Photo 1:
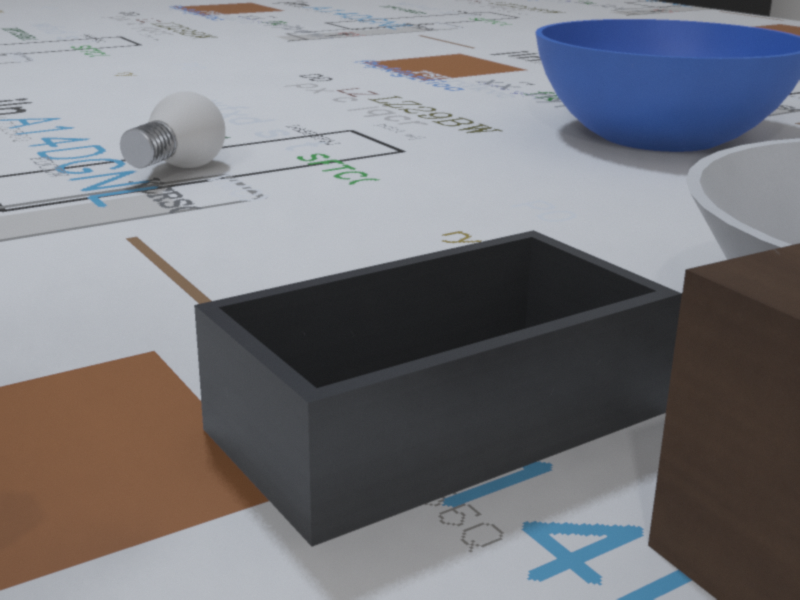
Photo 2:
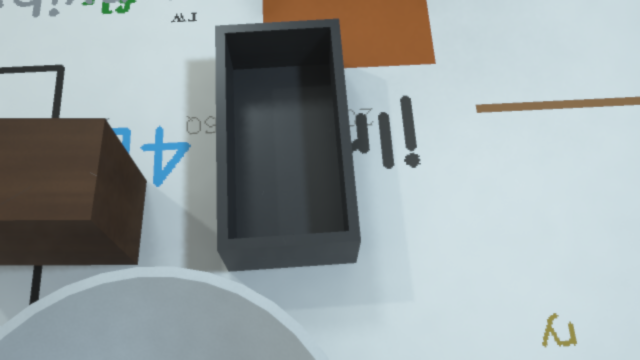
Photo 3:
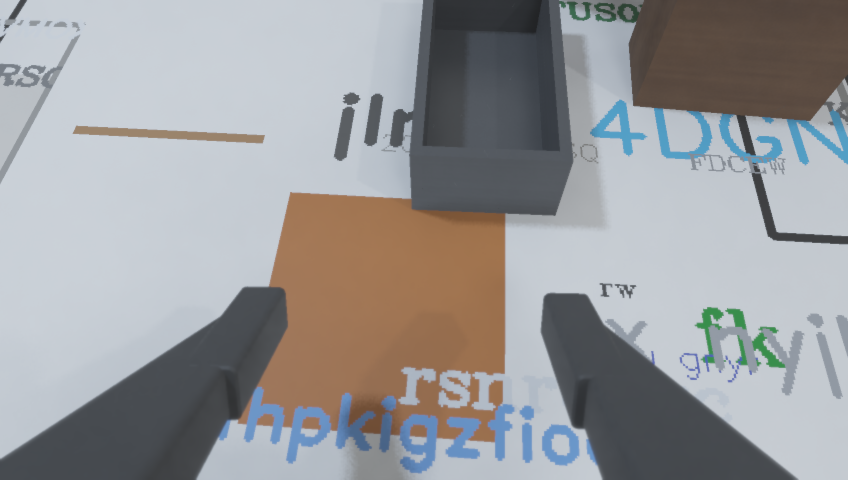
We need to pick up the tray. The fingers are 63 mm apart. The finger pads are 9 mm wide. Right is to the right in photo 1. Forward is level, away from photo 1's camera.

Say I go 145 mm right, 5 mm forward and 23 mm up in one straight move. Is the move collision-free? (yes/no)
yes
